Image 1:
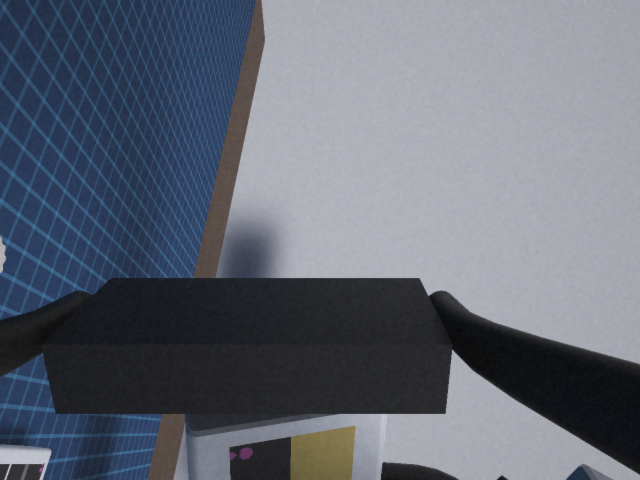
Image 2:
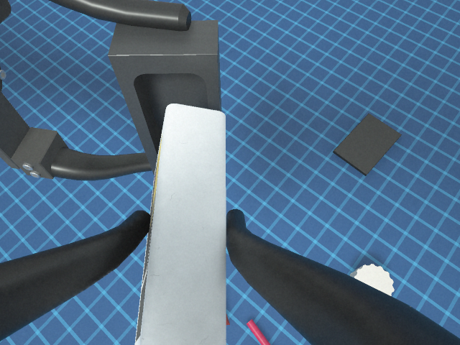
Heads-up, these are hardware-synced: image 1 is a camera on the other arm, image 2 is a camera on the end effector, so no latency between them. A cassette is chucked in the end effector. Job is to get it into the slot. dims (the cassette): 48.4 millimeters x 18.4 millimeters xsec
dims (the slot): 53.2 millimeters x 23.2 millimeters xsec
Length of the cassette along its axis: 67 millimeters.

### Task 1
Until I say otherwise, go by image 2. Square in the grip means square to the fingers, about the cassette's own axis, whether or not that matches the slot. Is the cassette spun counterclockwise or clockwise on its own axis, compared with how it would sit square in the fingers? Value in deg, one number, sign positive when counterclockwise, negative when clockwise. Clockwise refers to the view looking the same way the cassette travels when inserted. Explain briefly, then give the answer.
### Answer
Across its leading end, its midline runs from [161, 144] to [208, 151]
Square in the fingers, that would run from [162, 148] to [208, 148]
So it's rolled about 16° clockwise
So: -16

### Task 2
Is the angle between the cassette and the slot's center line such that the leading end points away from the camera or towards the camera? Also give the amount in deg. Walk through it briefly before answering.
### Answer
Leading end at [185, 148]
50 mm back along its center line: [175, 293]
If it were straight, that would be at [174, 292]
The difference has a component of 1.4 px away from the camera
At about 0.77 px/mm, that's 1.4 / 0.77 = 1.8 mm
Its rear end leans asin(1.8 / 50) = 2° that way, so its leading end points towards the camera
So: Towards, 2°

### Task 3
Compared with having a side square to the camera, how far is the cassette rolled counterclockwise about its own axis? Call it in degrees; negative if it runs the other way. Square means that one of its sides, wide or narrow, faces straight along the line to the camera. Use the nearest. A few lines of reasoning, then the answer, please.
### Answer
Across its leading end, its midline runs from [161, 144] to [208, 151]
Square to the camera, that would run from [161, 146] to [208, 149]
So it's rolled about 7° clockwise
So: -7

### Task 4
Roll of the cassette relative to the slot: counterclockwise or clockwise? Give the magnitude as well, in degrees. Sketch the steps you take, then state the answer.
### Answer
Across its leading end, its midline runs from [161, 144] to [208, 151]
Matched to the slot, that would run from [162, 148] to [208, 148]
So it's rolled about 16° clockwise
So: Clockwise, 16°

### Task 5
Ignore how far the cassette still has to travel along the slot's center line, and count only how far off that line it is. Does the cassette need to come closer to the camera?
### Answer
No.

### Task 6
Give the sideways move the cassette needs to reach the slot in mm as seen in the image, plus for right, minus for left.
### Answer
-2.9 mm

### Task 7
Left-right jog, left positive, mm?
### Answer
2.9 mm

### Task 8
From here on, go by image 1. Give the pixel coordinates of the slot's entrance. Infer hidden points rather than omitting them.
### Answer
[284, 367]

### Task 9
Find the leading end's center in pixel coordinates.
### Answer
[286, 393]

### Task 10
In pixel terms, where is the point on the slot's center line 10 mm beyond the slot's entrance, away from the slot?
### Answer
[285, 403]

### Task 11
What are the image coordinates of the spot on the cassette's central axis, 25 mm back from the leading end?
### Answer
[285, 473]

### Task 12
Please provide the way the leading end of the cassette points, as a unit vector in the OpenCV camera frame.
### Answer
[0.04, -0.95, -0.32]

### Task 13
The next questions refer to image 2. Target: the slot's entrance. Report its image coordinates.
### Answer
[179, 128]

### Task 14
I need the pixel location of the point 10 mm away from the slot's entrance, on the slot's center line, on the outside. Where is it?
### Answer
[177, 149]

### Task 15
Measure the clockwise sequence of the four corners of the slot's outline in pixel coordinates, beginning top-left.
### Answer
[129, 73], [205, 73], [213, 165], [160, 166]

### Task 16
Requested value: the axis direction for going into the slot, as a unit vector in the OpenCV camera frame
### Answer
[-0.01, -0.85, 0.52]

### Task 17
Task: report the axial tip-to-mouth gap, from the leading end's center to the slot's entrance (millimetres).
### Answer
9.4 mm

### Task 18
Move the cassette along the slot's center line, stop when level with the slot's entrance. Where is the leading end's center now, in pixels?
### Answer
[186, 127]

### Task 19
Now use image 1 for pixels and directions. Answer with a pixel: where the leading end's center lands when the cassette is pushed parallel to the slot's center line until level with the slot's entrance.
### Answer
[285, 360]
